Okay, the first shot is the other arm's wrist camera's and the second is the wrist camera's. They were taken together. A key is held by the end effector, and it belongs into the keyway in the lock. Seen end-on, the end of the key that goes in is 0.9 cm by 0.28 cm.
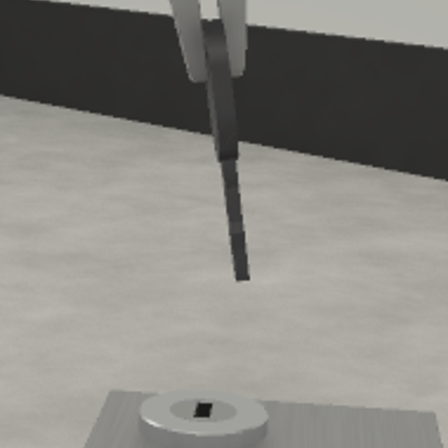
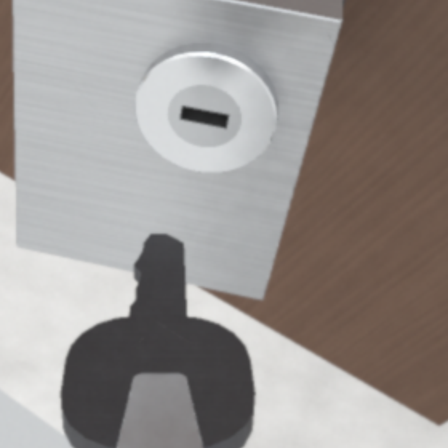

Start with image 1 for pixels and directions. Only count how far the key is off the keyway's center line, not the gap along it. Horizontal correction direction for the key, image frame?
left
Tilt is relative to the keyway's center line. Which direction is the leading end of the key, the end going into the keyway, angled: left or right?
right
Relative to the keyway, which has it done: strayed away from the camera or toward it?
toward
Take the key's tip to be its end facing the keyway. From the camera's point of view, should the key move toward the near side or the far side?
Toward the far side.
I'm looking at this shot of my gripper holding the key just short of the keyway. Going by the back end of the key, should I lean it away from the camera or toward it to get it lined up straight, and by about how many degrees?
Toward the camera, 10°
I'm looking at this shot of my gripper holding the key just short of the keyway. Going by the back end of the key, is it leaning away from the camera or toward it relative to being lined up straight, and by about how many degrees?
Away from the camera, 10°
